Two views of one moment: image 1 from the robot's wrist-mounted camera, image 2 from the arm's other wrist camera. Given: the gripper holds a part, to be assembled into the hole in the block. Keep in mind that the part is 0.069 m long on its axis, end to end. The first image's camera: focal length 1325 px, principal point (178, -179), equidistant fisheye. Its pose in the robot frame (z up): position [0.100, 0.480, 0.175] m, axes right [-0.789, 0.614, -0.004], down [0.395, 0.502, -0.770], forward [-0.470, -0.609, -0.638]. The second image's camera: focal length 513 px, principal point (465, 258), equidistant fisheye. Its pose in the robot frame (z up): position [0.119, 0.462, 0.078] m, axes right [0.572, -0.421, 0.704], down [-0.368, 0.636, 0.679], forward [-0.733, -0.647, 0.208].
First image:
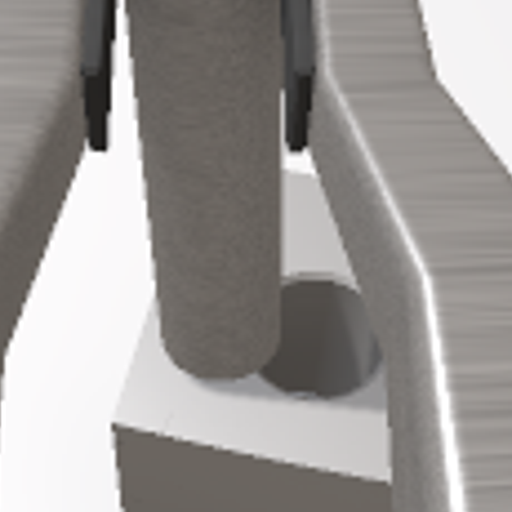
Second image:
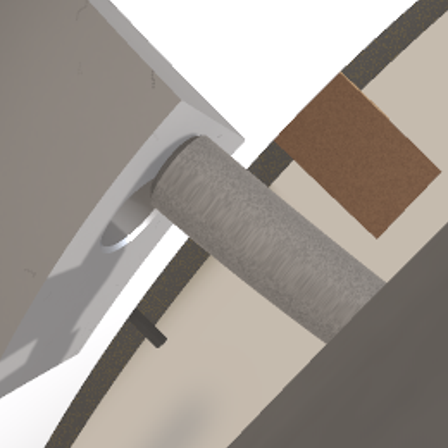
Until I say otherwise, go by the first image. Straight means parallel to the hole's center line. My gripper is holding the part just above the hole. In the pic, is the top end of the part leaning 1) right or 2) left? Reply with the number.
2
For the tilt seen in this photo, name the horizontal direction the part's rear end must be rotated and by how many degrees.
Right, 3°
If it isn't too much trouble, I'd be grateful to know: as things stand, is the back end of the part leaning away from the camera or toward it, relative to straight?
Away
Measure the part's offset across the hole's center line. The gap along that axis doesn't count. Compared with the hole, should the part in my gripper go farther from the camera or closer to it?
It should go farther from the camera.
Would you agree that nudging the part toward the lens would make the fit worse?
Yes
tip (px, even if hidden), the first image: (221, 337)
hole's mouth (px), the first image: (317, 334)
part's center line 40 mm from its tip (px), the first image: (206, 56)
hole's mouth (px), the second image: (138, 213)
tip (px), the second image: (174, 165)
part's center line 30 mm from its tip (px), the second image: (341, 302)
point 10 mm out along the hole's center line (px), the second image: (184, 261)
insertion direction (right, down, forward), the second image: [-0.70, -0.68, -0.21]
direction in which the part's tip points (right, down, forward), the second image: [-0.73, -0.61, -0.29]
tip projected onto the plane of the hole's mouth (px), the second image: (170, 162)
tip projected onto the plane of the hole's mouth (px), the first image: (221, 340)
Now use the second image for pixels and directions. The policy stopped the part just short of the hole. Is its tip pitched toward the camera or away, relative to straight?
Its tip is pitched toward the camera.
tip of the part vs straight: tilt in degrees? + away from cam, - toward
-4°
